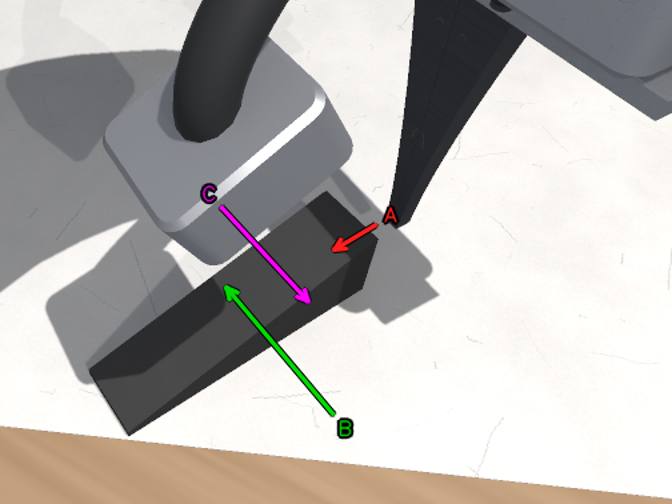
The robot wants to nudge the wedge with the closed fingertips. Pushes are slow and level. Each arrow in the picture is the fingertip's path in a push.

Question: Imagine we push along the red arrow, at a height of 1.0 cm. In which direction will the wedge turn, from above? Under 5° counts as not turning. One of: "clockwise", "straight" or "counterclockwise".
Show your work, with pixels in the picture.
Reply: The push goes from (375, 225) to (334, 249).
In the picture, it goes mostly left.
The center of mass is at (263, 295).
The push's line passes through the center of mass.
Pushing left, through the center of mass, slides it with almost no turn.
Answer: straight
